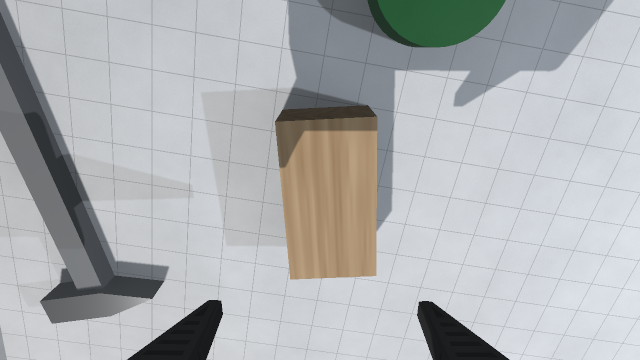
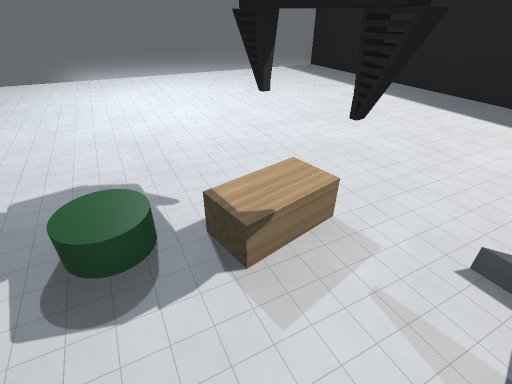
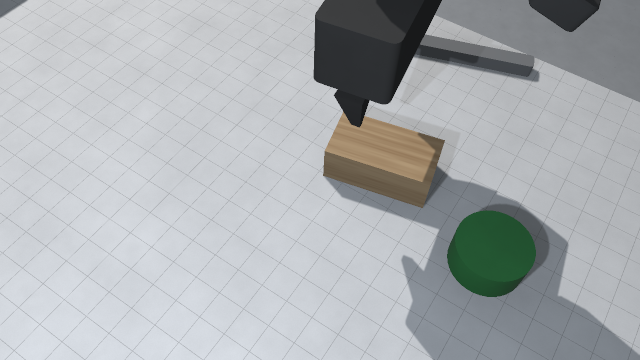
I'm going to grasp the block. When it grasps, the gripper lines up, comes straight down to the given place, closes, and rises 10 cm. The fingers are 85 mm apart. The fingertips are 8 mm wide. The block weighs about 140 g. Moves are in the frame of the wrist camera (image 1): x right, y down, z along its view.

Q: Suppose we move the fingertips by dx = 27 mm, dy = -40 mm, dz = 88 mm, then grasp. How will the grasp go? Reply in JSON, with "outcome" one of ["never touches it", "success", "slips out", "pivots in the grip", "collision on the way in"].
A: {"outcome": "collision on the way in"}

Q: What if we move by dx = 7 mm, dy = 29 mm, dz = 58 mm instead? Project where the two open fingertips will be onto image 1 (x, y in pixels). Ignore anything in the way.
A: [261, 320] and [402, 320]

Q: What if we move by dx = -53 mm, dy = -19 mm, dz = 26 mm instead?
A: [132, 251] and [298, 252]

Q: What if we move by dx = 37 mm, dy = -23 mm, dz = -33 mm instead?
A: [303, 274] and [553, 276]

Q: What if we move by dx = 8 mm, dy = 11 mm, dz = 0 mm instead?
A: [239, 333] and [435, 334]

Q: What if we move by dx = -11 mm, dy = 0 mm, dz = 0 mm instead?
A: [196, 307] and [392, 308]

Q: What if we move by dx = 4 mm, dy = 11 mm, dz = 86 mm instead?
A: [263, 276] and [388, 277]

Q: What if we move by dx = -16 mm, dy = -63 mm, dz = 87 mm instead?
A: [235, 169] and [359, 169]
